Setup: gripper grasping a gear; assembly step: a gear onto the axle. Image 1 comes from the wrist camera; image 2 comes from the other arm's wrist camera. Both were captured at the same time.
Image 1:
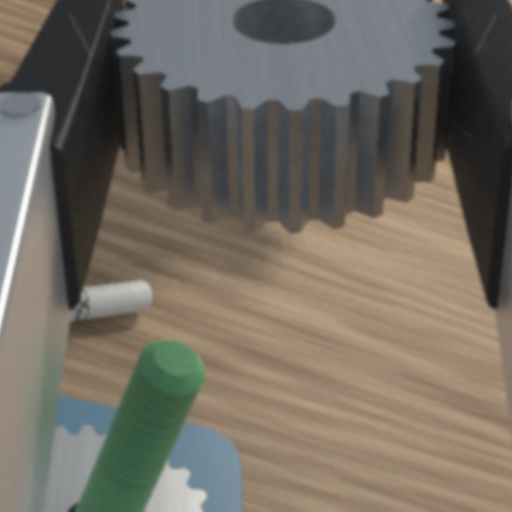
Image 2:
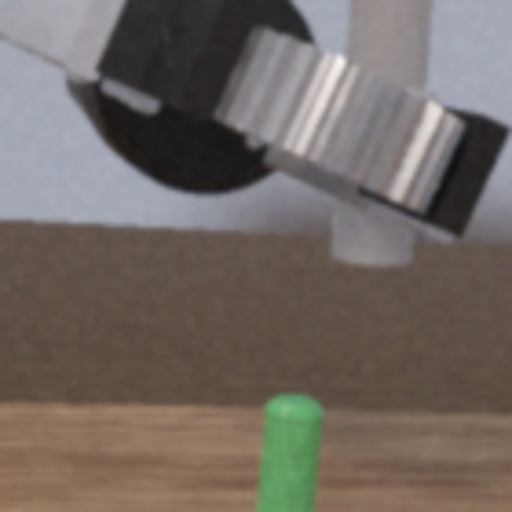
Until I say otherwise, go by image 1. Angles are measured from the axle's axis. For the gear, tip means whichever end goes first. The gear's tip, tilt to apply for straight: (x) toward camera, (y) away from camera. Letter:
x

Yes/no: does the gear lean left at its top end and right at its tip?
yes

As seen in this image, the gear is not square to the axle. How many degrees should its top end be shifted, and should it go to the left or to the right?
19.8 degrees, to the right

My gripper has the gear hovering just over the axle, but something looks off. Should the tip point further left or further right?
Further left.

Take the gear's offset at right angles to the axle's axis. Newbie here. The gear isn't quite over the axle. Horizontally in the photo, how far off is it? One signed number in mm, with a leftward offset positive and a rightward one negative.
-1.2 mm
